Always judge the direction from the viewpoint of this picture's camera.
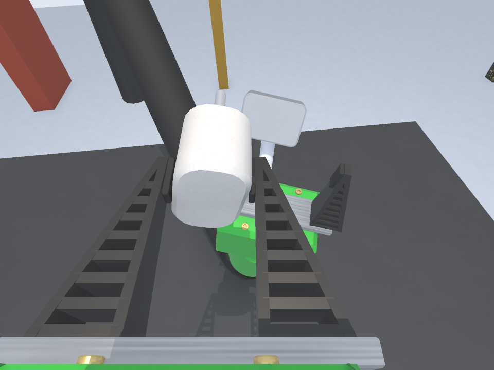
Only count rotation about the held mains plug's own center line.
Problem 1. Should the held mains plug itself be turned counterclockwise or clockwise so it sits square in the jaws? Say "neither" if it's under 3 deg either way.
Counterclockwise
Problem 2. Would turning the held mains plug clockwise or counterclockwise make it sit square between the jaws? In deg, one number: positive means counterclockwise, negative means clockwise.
13
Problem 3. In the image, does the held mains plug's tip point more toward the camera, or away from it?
Away
